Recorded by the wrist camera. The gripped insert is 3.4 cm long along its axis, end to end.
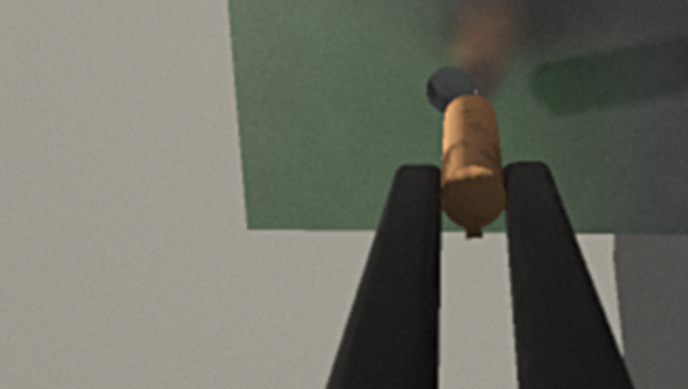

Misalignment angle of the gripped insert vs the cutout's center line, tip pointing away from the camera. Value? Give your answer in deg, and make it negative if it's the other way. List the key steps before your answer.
Tip at (470, 119)
30 mm back along its center line: (472, 187)
If it were straight, that would be at (456, 199)
The difference has a component of 14.9 px toward the camera
At about 6.67 px/mm, that's 14.9 / 6.67 = 2.2 mm
Its back end leans asin(2.2 / 30) = 4° that way, so its tip points away from the camera
Answer: 4
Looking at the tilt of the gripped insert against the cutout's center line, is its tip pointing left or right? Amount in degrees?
3 degrees left
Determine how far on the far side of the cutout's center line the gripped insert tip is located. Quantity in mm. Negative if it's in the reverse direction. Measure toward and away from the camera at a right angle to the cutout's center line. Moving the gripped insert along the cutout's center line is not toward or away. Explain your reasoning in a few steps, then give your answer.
Tip at (470, 119), cutout at (451, 90)
Gap along the axis ≈ 10.2 mm
Pushed straight in, it lands at (474, 98)
Its miss has a component of 2.8 px away from the camera
Scale that way ≈ 5.25 px/mm
Offset = 2.8 / 5.25 = 0.5 mm
Answer: 0.5
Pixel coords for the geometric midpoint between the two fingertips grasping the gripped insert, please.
(472, 180)
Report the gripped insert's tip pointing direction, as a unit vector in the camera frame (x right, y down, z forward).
[0.01, -0.15, 0.99]
